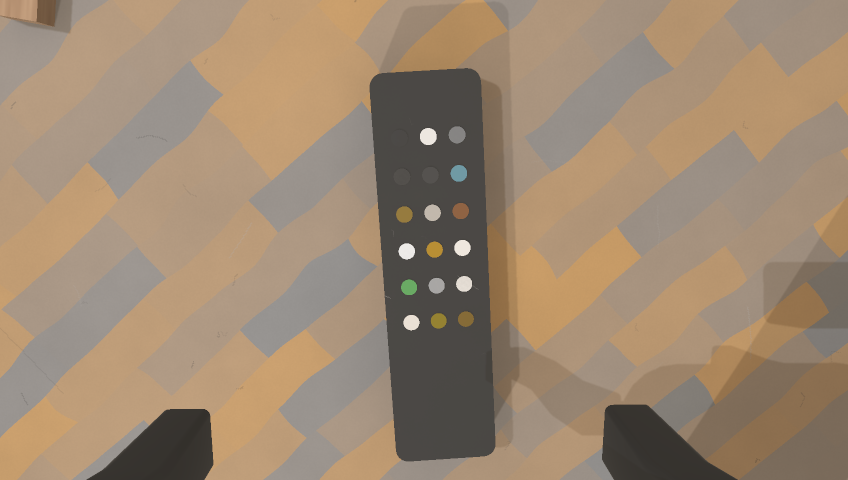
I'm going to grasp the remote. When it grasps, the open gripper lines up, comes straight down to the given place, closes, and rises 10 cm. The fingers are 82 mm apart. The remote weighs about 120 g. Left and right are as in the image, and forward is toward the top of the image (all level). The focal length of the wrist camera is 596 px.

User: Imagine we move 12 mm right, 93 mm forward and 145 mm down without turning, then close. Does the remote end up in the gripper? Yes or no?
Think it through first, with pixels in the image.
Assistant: Open fingertips: (339, 58) and (534, 59)
Their height above the table: 9 mm
Way in: clear.
The fingers overlap it by 9 mm from their tips.
They only catch its edge, so the first finger pushes it aside.
Answer: No
